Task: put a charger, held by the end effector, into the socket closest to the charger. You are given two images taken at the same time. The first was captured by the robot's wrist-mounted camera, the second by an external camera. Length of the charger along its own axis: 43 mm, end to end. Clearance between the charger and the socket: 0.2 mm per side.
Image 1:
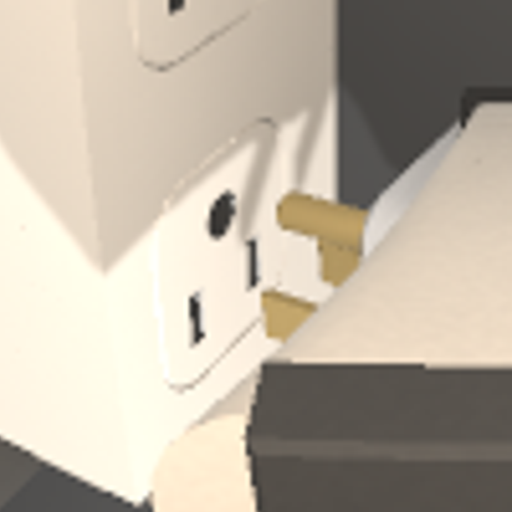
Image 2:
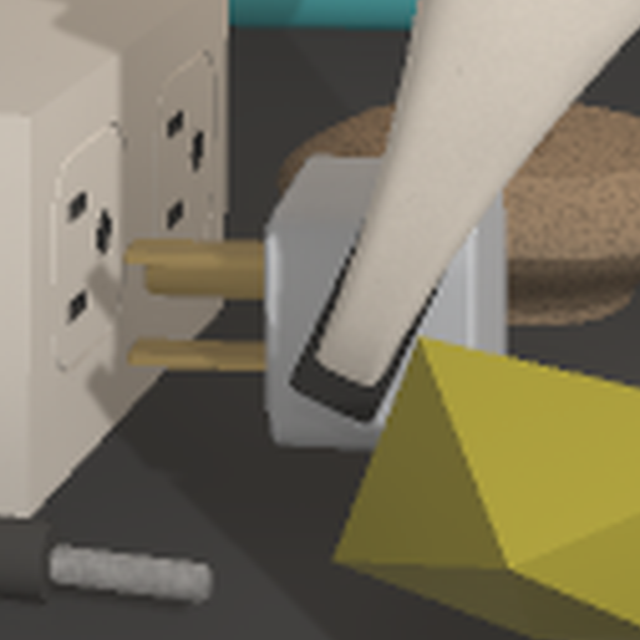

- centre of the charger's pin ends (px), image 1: (289, 249)
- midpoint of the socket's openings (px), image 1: (224, 255)
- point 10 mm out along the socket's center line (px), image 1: (295, 281)
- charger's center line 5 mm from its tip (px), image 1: (324, 260)
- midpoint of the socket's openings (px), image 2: (90, 245)
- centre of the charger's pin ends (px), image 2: (138, 289)
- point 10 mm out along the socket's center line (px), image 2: (168, 253)
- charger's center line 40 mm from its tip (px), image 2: (466, 302)
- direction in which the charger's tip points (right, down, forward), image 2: [-0.96, 0.00, 0.29]
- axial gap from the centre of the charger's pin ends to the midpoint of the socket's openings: 6 mm
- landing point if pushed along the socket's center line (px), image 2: (89, 284)
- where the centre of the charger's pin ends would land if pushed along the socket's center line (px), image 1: (246, 234)
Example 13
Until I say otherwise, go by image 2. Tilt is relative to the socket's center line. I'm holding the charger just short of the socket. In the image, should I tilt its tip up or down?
Up
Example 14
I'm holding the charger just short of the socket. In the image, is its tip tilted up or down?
Down
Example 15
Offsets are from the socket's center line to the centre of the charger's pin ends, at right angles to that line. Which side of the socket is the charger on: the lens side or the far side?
the far side
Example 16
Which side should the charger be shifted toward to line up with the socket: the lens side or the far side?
the lens side
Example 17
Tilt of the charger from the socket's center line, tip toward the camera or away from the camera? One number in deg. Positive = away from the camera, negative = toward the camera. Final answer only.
-4
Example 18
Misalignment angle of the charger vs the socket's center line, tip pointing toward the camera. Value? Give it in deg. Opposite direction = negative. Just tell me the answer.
4
